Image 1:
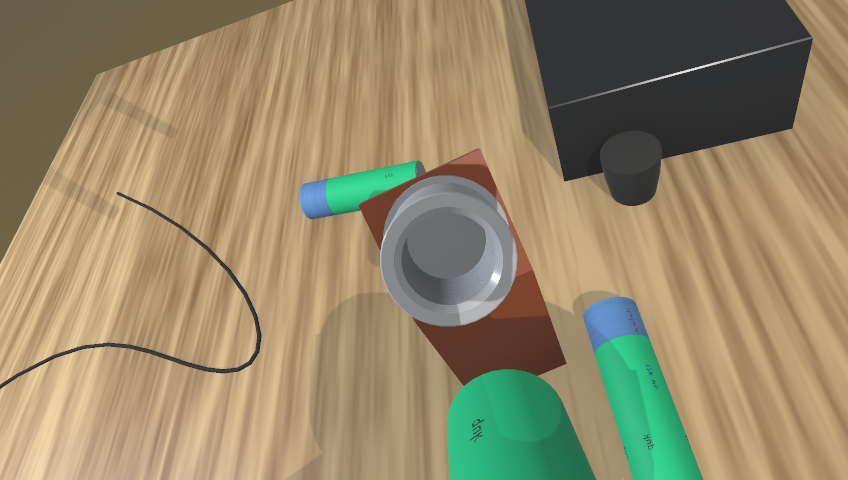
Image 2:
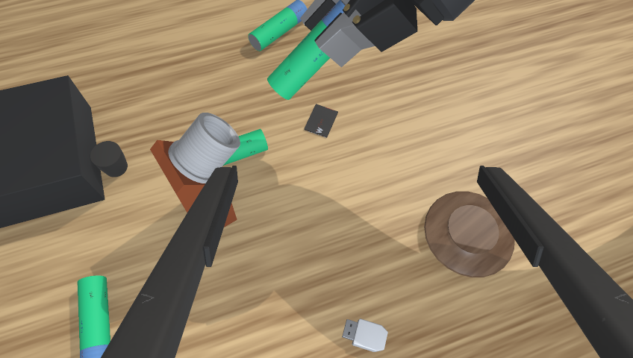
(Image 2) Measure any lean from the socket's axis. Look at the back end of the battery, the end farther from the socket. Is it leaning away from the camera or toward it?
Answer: Away

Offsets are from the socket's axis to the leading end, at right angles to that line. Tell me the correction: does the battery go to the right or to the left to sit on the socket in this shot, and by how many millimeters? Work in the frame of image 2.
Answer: To the left, 11.9 millimeters

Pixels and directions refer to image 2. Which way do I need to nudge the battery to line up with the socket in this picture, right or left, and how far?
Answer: Left, 11.9 mm

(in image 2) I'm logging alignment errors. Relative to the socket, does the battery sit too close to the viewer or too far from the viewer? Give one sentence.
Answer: It sits too far from the viewer.

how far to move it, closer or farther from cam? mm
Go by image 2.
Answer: closer, 18.2 mm

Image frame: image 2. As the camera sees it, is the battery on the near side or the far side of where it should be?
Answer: the far side

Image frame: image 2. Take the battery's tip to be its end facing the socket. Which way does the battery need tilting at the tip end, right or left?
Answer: Right
